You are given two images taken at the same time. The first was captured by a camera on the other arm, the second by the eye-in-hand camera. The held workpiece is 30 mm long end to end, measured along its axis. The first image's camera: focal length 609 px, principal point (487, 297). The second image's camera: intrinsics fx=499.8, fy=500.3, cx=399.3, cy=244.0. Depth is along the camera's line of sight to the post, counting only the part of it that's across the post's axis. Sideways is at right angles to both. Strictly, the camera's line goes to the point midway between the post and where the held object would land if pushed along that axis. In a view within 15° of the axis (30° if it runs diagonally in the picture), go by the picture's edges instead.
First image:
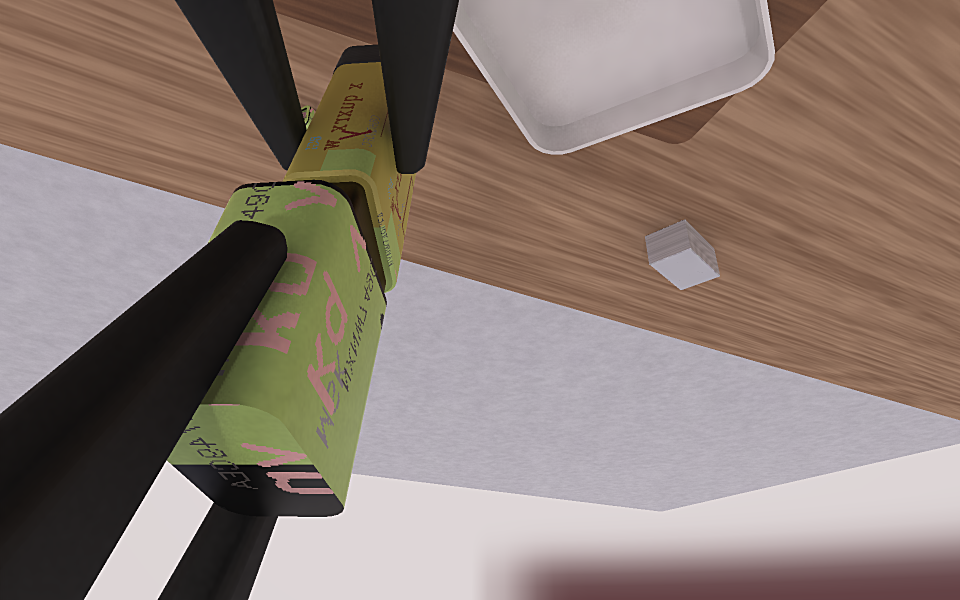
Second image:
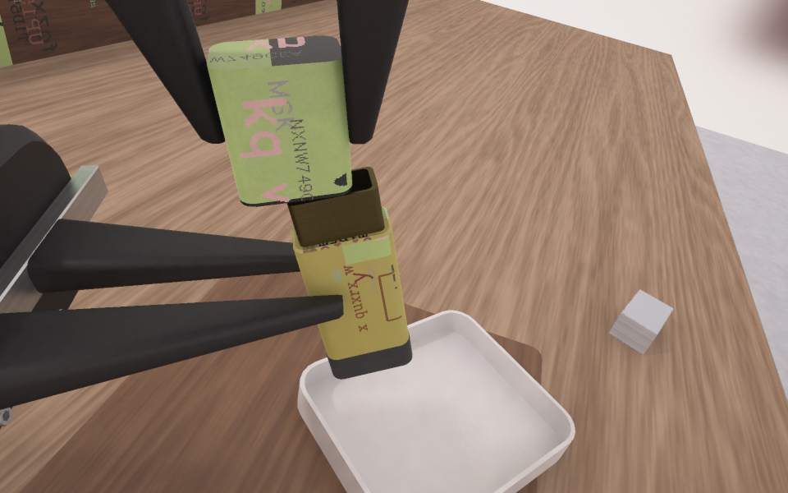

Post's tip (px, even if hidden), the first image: (326, 290)
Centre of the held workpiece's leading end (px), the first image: (316, 254)
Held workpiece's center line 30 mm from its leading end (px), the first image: (245, 469)
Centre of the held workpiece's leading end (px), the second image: (295, 183)
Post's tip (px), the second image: (331, 185)
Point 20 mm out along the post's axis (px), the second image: (311, 103)
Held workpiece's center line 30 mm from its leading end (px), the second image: (275, 51)
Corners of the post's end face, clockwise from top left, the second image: (286, 182), (372, 165), (379, 188), (286, 207)
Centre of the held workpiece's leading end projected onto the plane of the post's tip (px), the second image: (297, 190)
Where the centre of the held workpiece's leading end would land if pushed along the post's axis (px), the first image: (319, 246)
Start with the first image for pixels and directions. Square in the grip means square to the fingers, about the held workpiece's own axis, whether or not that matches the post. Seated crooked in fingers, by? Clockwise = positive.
-13°
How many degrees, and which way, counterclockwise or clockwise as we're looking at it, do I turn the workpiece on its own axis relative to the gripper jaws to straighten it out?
13 degrees clockwise
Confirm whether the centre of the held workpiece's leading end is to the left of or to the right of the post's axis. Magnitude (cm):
Left, 0.3 cm
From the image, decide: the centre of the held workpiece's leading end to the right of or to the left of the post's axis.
Left
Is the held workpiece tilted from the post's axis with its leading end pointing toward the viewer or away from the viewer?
Toward
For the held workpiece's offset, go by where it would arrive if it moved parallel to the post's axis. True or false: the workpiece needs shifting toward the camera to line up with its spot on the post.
False
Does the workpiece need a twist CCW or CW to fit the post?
It needs a 2° twist CW.
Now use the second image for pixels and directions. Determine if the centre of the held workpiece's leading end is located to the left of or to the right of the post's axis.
Left
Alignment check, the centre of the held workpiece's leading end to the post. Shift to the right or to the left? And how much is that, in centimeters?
Right, 0.8 cm
